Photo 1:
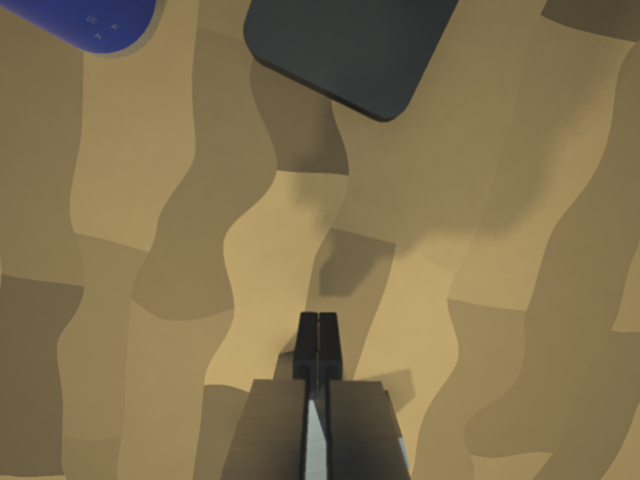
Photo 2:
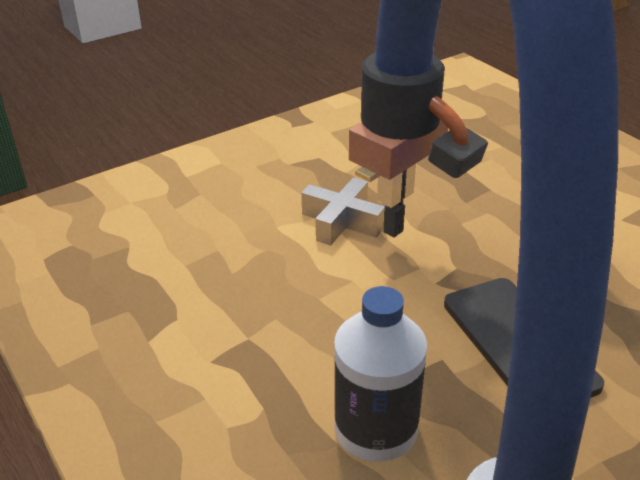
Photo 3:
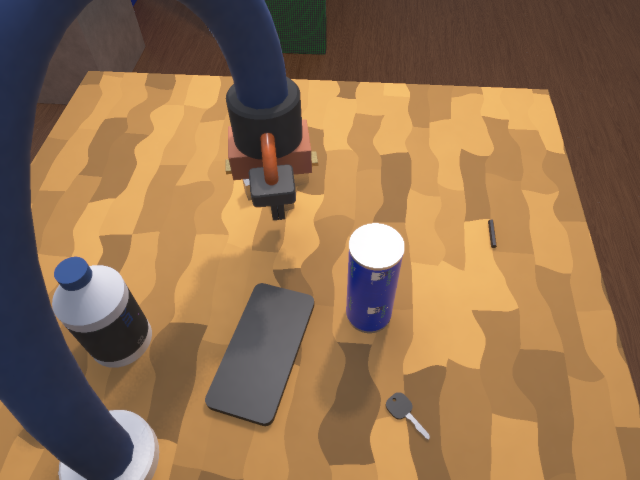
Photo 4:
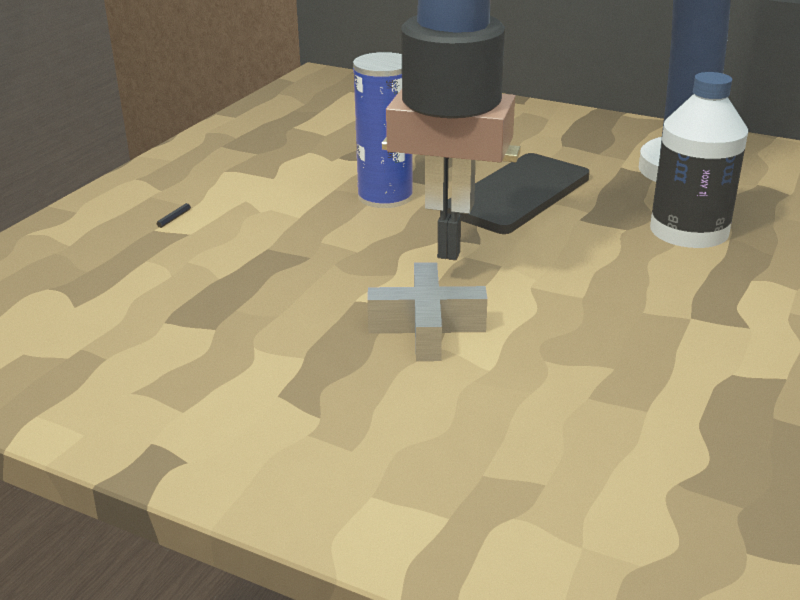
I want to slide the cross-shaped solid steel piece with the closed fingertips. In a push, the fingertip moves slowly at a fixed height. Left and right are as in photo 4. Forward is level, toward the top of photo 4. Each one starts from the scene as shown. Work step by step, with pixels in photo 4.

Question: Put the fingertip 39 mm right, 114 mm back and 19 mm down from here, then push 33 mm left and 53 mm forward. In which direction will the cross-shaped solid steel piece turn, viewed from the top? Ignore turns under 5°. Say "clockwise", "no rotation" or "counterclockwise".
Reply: Center of mass: (427, 309)
Path: (507, 353) to (459, 314)
Looking along the push, its line passes 27 mm right of the center of mass.
Pushing on the right turns it counterclockwise.
Answer: counterclockwise

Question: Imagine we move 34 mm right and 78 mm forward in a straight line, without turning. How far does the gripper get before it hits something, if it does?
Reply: Path of the gripper's tip: (448, 255) to (482, 212)
Height above the table: 24 mm to 24 mm
Nothing is in the way.
Answer: All the way

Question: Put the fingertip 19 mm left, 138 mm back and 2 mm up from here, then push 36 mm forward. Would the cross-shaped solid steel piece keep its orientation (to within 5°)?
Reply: Center of mass: (427, 309)
Path: (430, 348) to (428, 320)
Looking along the push, its line passes 1 mm right of the center of mass.
That leaves almost no lever to turn it.
Answer: Yes.

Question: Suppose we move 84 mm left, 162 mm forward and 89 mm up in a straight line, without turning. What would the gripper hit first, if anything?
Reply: Path of the gripper's tip: (448, 255) to (351, 84)
Height above the table: 24 mm to 113 mm
After 164 mm, a finger hits the can at (372, 75).
Answer: The can

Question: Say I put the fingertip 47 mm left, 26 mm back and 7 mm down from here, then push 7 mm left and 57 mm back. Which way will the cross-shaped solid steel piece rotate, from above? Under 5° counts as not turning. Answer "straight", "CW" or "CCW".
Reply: Center of mass: (427, 309)
Path: (392, 279) to (382, 317)
Looking along the push, its line passes 32 mm right of the center of mass.
Pushing on the right turns it counterclockwise.
Answer: CCW

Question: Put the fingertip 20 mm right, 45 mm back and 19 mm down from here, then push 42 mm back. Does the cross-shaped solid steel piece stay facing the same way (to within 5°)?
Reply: Center of mass: (427, 309)
Path: (476, 303) to (479, 332)
Looking along the push, its line passes 40 mm left of the center of mass.
Pushing on the left turns it clockwise.
Answer: No.
